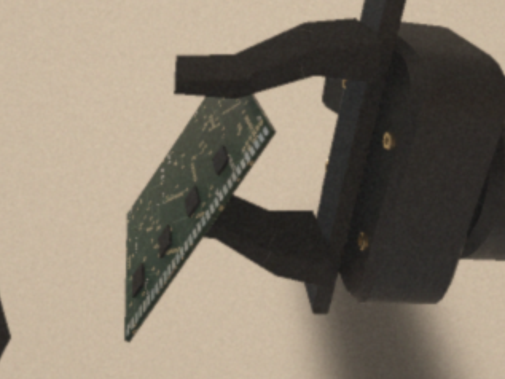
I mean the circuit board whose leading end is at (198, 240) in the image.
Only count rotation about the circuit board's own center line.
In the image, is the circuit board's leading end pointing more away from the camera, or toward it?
toward
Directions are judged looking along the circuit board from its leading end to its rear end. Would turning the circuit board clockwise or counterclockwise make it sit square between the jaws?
counterclockwise
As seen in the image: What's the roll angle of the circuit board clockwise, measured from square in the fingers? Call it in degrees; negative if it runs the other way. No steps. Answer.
27
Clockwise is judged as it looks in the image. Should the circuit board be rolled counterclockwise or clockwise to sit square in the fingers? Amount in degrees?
counterclockwise, 27°
